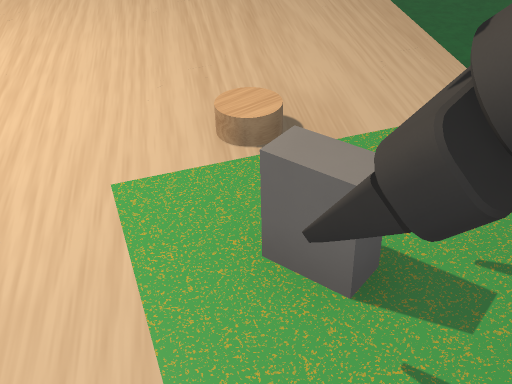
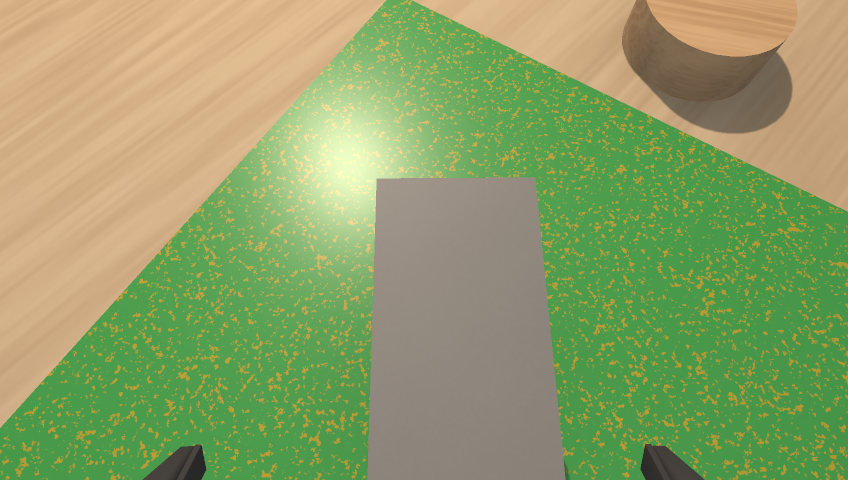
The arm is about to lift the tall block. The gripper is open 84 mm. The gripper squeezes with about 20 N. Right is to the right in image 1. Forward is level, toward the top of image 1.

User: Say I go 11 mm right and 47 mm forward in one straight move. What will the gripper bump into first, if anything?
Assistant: The tall block
